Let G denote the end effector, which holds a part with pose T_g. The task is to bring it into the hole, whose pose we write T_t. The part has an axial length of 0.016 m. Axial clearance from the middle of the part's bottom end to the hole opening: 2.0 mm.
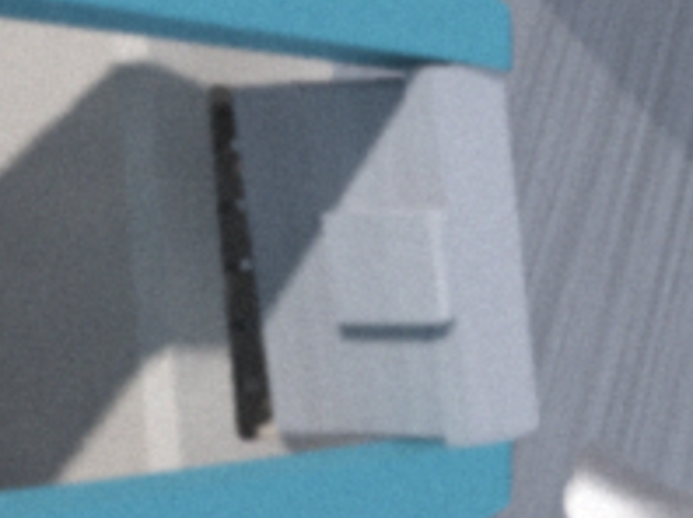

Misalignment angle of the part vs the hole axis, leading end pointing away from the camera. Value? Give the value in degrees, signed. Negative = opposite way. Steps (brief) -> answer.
Leading end at (288, 256)
10 mm back along its center line: (409, 256)
If it were straight, that would be at (409, 241)
The difference has a component of 1.0 px toward the camera
At about 10.12 px/mm, that's 1.0 / 10.12 = 0.1 mm
Its back end leans asin(0.1 / 10) = 1° that way, so its leading end points away from the camera
Answer: 1
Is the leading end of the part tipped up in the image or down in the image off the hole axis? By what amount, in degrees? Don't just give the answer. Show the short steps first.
Leading end at (288, 256)
10 mm back along its center line: (409, 256)
If it were straight, that would be at (409, 241)
The difference has a component of 15.1 px down in the image
At about 14.79 px/mm, that's 15.1 / 14.79 = 1.0 mm
Its back end leans asin(1.0 / 10) = 6° that way, so its leading end points up in the image
Answer: Up, 6 degrees
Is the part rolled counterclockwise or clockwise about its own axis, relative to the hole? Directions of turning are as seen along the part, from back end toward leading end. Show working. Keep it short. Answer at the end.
Across its leading end, its midline runs from (265, 83) to (309, 424)
Matched to the hole, that would run from (288, 83) to (288, 429)
So it's rolled about 10° counterclockwise
Answer: Counterclockwise
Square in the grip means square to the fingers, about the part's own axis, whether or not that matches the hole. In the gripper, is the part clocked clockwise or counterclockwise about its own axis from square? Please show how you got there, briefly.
Across its leading end, its midline runs from (265, 83) to (309, 424)
Square in the fingers, that would run from (288, 83) to (288, 429)
So it's rolled about 10° counterclockwise
Answer: Counterclockwise
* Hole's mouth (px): (263, 262)
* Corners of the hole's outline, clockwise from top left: (206, 82), (288, 93), (316, 431), (237, 443)
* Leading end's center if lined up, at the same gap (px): (287, 259)
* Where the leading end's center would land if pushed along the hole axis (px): (264, 259)
